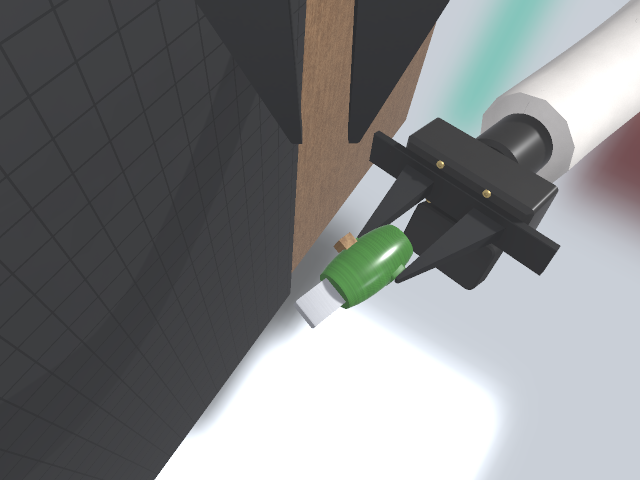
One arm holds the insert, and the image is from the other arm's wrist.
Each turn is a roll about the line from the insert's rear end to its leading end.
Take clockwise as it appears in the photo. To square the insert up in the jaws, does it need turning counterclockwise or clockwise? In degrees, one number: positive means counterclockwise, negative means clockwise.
21

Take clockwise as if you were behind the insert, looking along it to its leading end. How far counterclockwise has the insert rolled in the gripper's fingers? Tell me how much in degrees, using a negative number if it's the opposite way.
21

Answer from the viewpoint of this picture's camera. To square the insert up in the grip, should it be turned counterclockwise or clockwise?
Counterclockwise
